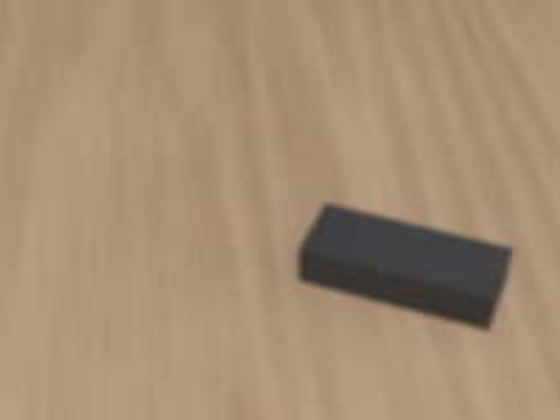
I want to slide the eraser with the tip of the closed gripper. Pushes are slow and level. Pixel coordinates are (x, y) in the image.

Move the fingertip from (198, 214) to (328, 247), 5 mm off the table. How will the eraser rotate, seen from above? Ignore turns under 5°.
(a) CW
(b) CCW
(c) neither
c
